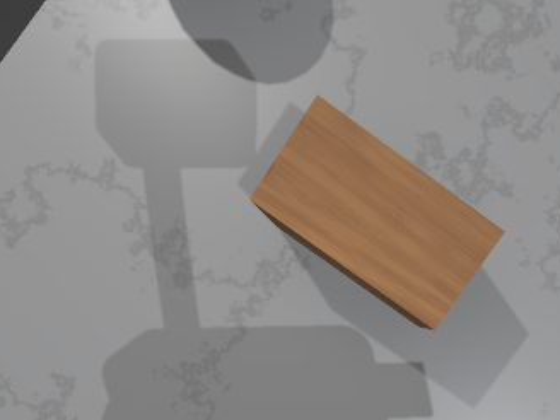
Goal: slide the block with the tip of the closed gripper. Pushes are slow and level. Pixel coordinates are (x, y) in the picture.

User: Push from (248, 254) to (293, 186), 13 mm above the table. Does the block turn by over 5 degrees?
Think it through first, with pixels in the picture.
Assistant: In the picture, it goes mostly up.
The center of mass is at (376, 229). Projected to the push's height, it's at (375, 233).
The push's line passes left of the center of mass.
Pushing up, left of the center of mass, turns it clockwise.
Answer: Yes
